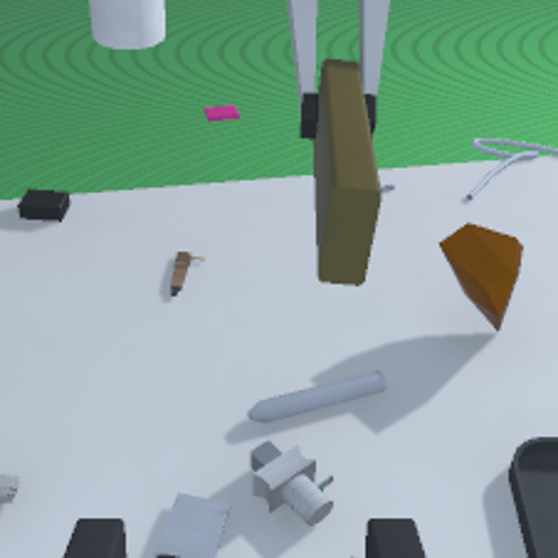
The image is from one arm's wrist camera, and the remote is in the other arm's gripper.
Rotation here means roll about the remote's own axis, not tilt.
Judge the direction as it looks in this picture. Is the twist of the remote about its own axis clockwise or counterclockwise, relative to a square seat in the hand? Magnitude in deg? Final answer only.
clockwise, 4°
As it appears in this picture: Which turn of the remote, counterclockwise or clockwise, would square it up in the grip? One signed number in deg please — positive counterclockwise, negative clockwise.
4
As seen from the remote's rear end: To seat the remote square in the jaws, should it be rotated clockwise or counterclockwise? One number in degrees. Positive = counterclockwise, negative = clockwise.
-4
